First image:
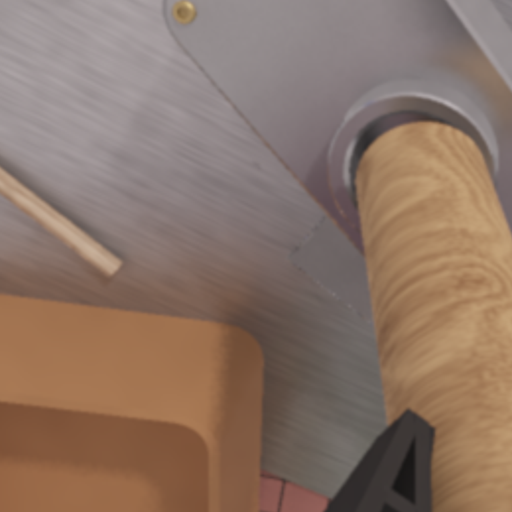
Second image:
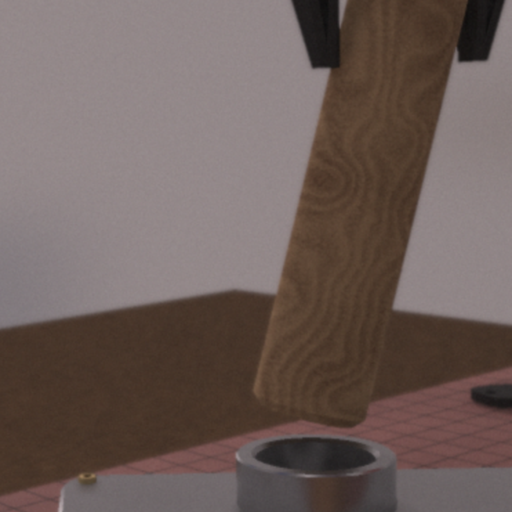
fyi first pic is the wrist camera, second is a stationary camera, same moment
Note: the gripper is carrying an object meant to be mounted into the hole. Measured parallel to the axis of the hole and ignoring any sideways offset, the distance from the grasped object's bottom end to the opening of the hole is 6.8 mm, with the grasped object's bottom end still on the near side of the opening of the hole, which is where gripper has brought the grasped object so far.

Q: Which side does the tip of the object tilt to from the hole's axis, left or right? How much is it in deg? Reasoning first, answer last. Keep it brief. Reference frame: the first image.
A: Tip at [420, 175]
50 mm back along its center line: [469, 372]
If it were straight, that would be at [380, 322]
The difference has a component of 100.7 px right
At about 8.03 px/mm, that's 100.7 / 8.03 = 12.5 mm
Its back end leans asin(12.5 / 50) = 14° that way, so its tip points left
=> left, 14°
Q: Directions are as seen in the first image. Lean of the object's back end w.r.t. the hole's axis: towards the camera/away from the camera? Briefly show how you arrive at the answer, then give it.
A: Tip at [420, 175]
50 mm back along its center line: [469, 372]
If it were straight, that would be at [380, 322]
The difference has a component of 33.8 px away from the camera
At about 6.84 px/mm, that's 33.8 / 6.84 = 4.9 mm
Its back end leans asin(4.9 / 50) = 6° that way, so its tip points towards the camera
=> away
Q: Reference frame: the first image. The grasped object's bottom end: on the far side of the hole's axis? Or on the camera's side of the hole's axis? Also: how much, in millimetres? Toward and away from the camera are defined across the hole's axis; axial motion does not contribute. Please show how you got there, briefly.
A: The first image: tip at [420, 175], hole at [412, 176]
The second image: tip at [306, 415], hole at [314, 453]
Let g be the gap along the axis, d the offset away from the first image's camera, and s the offset to the right in the first image
s ≈ 1.3 mm
In the first image it looks -0.7 mm out along the axis: 0.37 g + 0.93 d - 0.01 s = -0.7
In the second image it looks 7.4 mm out along the axis: 0.97 g - 0.18 d + 0.19 s = 7.4
Solving: g = 6.7 mm, d = -3.4 mm
=> camera's side, 3.4 mm
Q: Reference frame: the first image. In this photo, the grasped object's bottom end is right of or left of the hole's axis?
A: right
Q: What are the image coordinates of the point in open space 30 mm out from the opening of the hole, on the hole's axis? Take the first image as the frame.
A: [391, 248]
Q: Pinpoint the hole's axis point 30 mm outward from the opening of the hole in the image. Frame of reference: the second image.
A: [311, 301]
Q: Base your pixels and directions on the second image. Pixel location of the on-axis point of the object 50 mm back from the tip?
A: [366, 167]
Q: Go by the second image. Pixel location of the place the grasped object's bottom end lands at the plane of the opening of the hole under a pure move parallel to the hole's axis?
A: [307, 448]
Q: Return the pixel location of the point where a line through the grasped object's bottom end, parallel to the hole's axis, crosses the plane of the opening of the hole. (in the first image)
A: [424, 161]
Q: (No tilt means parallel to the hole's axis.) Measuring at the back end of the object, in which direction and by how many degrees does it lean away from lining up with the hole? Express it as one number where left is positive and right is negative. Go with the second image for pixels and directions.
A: -14°
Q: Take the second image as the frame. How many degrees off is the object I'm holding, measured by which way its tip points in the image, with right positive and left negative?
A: -14°
